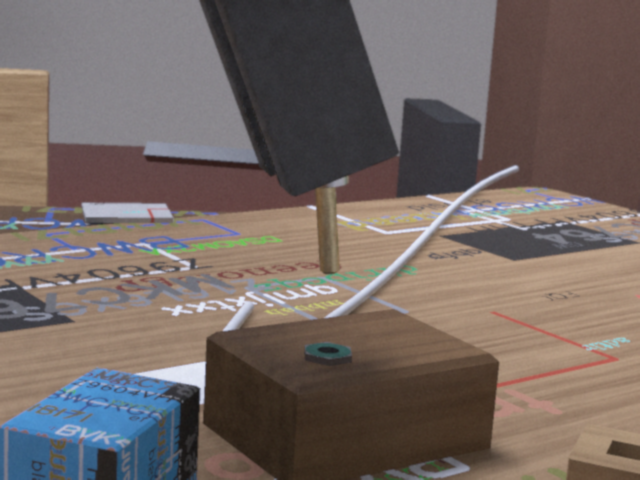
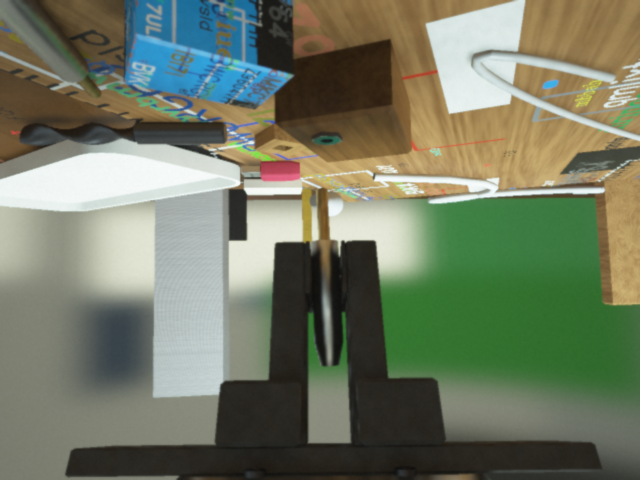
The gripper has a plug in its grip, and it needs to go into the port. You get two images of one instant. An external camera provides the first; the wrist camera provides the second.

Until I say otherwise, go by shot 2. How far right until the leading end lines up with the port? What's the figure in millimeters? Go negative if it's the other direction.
+2.1

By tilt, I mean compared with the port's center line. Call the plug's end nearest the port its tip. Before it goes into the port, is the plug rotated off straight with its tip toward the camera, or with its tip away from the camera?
It's rotated with its tip away from the camera.

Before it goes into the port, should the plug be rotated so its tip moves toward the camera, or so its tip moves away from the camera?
It should be rotated so its tip moves toward the camera.

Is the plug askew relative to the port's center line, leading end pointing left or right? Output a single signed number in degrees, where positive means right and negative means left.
-1

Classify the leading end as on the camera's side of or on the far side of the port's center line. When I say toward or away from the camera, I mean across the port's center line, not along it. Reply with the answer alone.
Camera's side
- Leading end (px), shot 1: (330, 272)
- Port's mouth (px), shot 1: (328, 350)
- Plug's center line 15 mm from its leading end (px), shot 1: (325, 198)
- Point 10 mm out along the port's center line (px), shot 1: (331, 302)
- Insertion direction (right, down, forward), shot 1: [-0.06, 0.97, 0.23]
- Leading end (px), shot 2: (321, 188)
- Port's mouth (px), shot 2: (327, 140)
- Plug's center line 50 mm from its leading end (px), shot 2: (329, 343)
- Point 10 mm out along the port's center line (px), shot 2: (327, 169)
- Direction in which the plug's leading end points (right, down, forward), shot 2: [-0.04, -0.98, 0.19]
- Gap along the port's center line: 16.9 mm
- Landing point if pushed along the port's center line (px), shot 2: (320, 139)
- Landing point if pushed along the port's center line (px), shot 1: (324, 353)

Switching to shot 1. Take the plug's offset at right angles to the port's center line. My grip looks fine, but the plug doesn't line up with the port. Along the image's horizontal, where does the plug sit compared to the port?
To the left of it.

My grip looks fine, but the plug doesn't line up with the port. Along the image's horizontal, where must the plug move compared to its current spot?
To the right of it.

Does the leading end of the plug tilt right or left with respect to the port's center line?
Right

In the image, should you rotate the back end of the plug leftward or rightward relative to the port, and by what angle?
Rightward, 7°
